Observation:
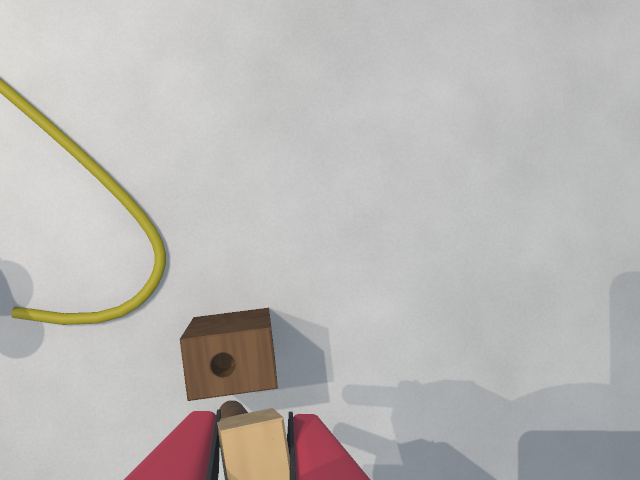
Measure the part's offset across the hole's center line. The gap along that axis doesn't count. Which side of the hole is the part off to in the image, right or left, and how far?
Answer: Right, 3.9 mm
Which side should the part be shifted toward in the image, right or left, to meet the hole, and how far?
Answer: Left, 3.9 mm
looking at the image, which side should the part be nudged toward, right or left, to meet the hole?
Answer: left
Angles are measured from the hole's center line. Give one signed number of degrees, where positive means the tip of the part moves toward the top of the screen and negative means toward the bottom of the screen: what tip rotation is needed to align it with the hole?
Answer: 10
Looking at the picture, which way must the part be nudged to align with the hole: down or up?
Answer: Up
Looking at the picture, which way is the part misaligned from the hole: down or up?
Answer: Down
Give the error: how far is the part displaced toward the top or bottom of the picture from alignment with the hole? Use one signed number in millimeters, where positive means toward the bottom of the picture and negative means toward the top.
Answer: +4.6 mm
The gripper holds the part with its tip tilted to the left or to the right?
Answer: The tip is tilted to the left.
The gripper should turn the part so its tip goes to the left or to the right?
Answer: So the tip goes to the right.
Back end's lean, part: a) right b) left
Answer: a
